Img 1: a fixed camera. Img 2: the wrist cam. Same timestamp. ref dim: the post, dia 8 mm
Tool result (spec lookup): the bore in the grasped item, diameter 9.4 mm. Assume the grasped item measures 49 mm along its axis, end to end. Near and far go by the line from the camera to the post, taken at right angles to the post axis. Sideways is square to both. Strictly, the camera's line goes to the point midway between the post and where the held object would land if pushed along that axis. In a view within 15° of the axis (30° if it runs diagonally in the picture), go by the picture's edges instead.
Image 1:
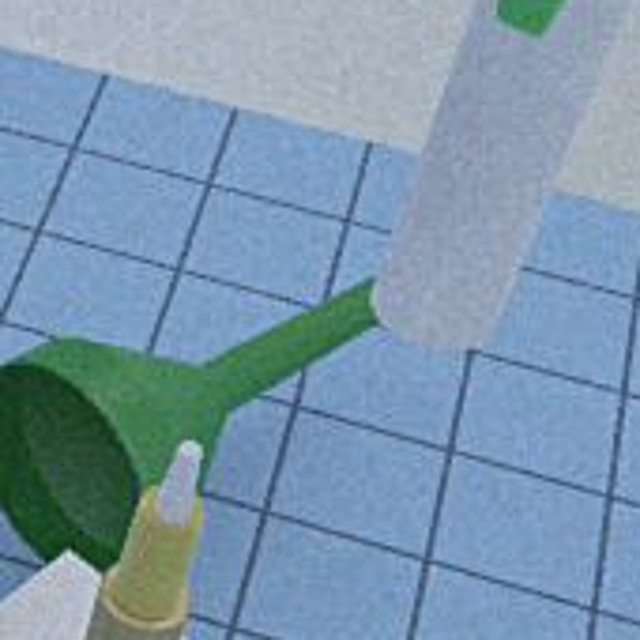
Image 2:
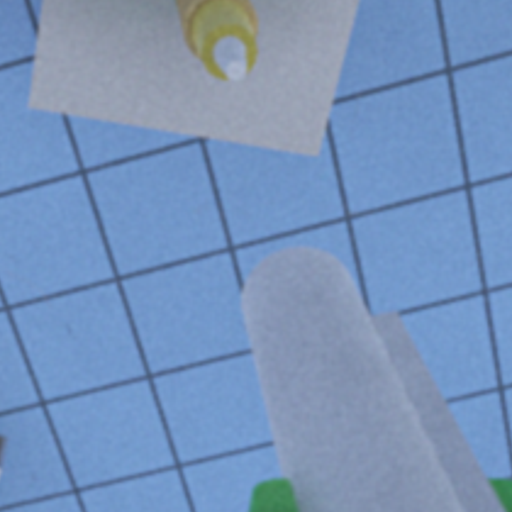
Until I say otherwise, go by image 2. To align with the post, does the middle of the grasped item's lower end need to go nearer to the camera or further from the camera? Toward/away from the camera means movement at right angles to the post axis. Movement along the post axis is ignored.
nearer

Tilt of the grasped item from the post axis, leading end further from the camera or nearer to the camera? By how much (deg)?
1° further

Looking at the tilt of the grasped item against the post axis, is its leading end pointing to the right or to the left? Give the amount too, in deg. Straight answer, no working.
1° left

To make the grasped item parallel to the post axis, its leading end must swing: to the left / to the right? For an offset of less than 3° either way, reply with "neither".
neither

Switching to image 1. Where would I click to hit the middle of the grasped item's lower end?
(432,311)

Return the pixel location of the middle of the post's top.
(190,449)

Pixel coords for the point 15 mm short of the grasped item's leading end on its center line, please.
(480,185)

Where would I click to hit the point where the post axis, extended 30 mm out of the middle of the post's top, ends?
(257,233)

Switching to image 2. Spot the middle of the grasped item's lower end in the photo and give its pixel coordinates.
(297,297)

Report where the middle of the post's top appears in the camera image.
(236,71)

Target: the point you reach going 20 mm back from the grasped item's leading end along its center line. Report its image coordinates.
(331,394)

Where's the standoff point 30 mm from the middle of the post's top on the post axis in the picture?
(264,150)

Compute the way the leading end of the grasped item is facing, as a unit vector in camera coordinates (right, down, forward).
[-0.01, -0.43, 0.90]

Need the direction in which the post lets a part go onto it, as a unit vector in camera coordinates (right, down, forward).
[0.00, -0.44, 0.90]

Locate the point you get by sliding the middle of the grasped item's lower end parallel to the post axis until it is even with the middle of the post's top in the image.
(267,205)

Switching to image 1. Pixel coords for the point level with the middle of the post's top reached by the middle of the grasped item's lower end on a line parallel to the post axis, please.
(355,499)

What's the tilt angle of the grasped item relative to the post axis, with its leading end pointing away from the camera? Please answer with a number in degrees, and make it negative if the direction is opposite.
-1

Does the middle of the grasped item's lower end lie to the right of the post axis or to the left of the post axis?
right

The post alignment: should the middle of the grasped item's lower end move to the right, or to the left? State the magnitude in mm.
17.5 mm left
